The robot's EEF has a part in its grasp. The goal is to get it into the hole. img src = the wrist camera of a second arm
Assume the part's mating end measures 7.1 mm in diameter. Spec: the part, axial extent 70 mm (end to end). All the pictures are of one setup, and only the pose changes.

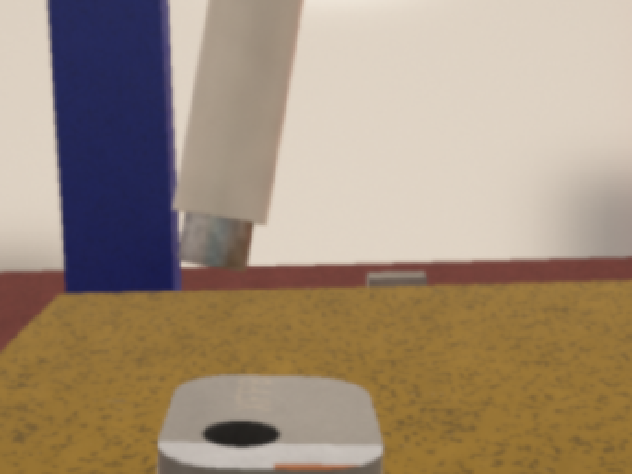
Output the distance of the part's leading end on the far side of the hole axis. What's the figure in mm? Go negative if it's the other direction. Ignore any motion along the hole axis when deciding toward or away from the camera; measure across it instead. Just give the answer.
0

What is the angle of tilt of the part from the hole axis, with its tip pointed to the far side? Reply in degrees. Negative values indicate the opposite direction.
-10.0
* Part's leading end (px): (211,266)
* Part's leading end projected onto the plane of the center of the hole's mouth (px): (209,434)
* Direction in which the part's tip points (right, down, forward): [-0.16, 0.99, -0.02]

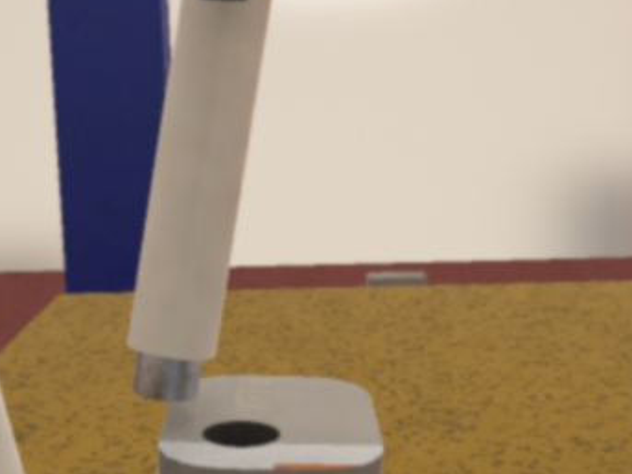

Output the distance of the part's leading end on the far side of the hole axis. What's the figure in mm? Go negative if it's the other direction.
7

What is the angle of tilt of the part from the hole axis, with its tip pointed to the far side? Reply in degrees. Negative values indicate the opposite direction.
-5.0
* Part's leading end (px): (164,394)
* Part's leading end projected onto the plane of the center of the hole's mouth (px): (164,411)
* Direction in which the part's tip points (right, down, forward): [-0.16, 0.98, 0.06]

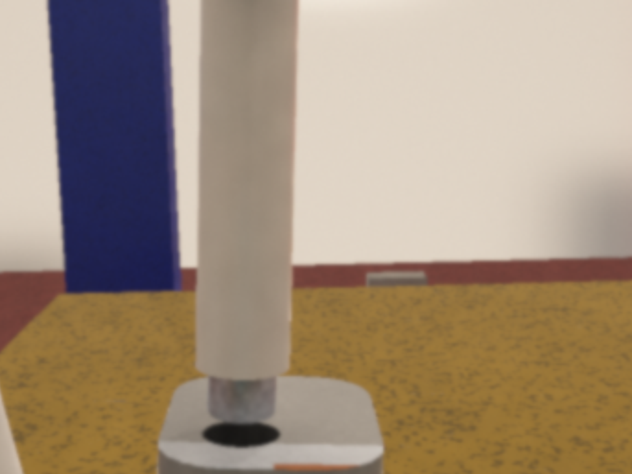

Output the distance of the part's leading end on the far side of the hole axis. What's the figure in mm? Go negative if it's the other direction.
0

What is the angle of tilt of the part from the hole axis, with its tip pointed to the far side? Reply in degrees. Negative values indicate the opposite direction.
0.0
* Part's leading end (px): (241,412)
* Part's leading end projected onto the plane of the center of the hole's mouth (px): (241,433)
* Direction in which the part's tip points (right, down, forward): [-0.03, 0.99, 0.16]
